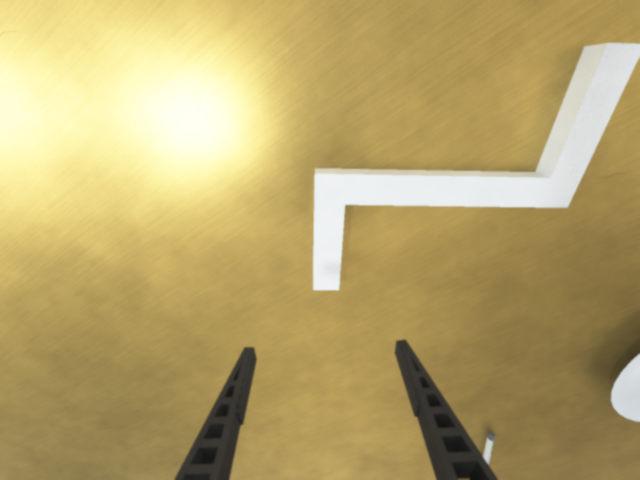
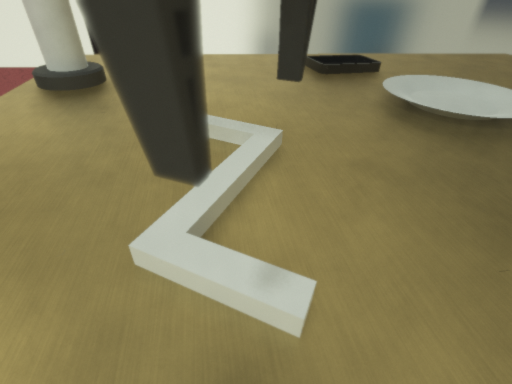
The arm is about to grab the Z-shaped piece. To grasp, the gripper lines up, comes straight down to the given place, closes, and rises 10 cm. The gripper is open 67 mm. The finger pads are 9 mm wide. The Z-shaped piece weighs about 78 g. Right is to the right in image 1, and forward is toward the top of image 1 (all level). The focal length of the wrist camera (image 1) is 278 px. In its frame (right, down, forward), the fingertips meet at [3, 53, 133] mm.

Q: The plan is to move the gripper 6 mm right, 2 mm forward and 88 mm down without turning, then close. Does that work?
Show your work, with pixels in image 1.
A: Open fingertips: [284, 254] and [373, 250]
Their height above the table: 4 mm
Way in: clear.
The fingers overlap it by 10 mm from their tips.
Width at the pads: 19 mm
Once gripped, the pads press on it head-on.
Weight: about 78 g
Center of mass: [441, 188], 91 mm horizontally from the middle of where it's gripped
The pads can hold that.
Answer: Yes
